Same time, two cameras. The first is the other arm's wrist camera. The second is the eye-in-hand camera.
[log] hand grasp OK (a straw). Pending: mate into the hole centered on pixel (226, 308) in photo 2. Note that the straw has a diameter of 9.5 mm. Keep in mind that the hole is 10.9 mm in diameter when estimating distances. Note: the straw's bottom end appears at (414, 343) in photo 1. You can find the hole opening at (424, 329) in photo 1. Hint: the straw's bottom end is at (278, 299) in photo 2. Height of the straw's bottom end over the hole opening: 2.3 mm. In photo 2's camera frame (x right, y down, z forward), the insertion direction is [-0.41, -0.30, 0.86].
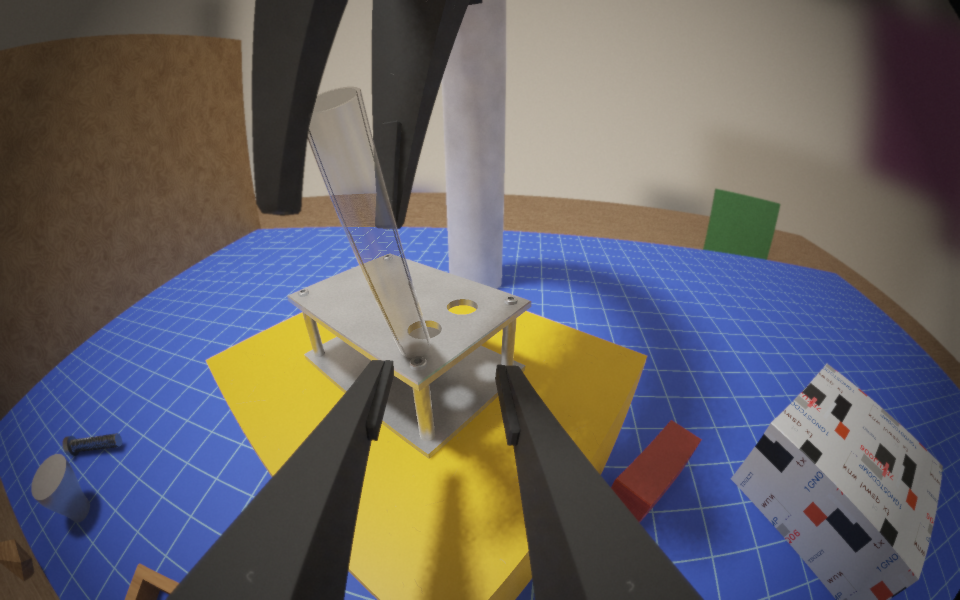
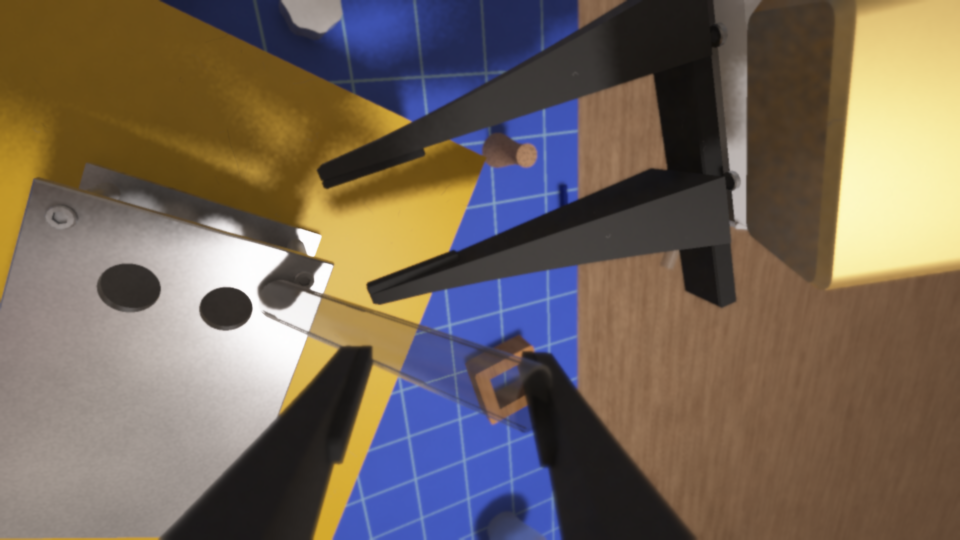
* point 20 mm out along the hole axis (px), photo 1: (419, 270)
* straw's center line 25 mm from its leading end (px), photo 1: (394, 291)
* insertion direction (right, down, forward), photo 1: [0.01, 0.87, 0.49]
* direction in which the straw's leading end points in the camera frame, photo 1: [0.06, 0.57, 0.82]
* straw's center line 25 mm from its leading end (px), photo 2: (340, 323)
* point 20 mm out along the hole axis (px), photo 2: (219, 347)
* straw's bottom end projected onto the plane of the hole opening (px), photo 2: (278, 296)
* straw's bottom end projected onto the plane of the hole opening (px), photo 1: (415, 350)
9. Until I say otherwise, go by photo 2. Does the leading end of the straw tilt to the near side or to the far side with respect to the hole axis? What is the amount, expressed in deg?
9° to the far side
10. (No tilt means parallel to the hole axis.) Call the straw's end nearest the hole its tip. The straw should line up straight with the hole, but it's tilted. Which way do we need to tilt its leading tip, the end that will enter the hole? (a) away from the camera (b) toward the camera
b
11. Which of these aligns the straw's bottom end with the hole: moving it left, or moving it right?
left
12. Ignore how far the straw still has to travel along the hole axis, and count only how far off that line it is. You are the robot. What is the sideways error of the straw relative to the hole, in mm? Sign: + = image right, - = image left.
+10.6 mm
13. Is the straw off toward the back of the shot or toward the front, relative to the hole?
Toward the front
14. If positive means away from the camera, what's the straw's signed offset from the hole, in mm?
-3.2 mm
